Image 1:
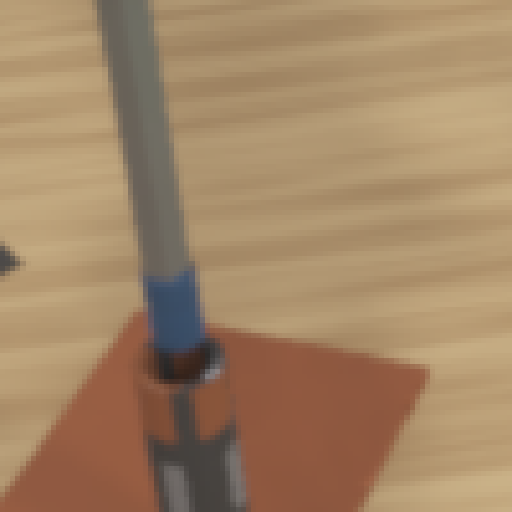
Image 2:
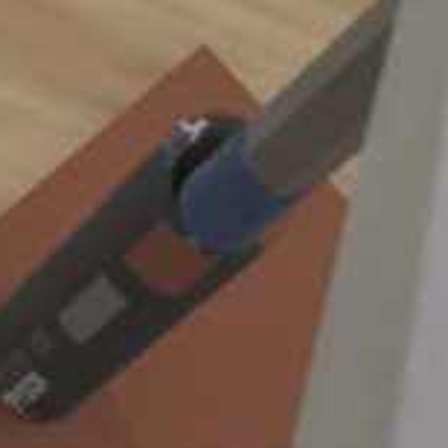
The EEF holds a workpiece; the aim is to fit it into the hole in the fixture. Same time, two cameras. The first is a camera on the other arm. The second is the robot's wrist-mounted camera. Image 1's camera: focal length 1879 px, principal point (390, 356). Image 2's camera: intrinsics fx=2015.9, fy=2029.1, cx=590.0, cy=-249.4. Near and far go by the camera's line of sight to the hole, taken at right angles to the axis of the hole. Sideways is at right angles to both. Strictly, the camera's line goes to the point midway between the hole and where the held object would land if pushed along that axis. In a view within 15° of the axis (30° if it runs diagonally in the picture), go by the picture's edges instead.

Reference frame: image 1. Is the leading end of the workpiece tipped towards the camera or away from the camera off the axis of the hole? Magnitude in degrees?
0.0°

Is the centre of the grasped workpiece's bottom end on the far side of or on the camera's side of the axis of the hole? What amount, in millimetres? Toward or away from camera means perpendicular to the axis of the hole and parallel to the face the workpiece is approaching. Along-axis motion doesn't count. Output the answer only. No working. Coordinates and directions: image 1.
far side, 3.6 mm

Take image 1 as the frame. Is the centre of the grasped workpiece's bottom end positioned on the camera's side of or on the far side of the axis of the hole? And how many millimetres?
far side, 3.6 mm

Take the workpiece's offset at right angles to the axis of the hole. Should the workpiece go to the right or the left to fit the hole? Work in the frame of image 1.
It should go to the left.
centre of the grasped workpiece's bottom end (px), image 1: (179, 339)
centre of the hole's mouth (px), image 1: (178, 360)
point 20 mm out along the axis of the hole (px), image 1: (160, 255)
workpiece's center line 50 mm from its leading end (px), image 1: (131, 55)
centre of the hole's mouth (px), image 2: (226, 185)
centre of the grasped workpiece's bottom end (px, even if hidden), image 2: (216, 213)
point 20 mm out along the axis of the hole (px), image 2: (318, 100)
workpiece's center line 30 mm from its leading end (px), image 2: (362, 82)
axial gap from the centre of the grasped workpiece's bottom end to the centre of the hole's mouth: 1.2 mm
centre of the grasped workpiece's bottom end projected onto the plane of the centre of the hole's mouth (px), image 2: (211, 218)
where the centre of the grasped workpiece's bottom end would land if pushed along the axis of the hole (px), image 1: (180, 345)
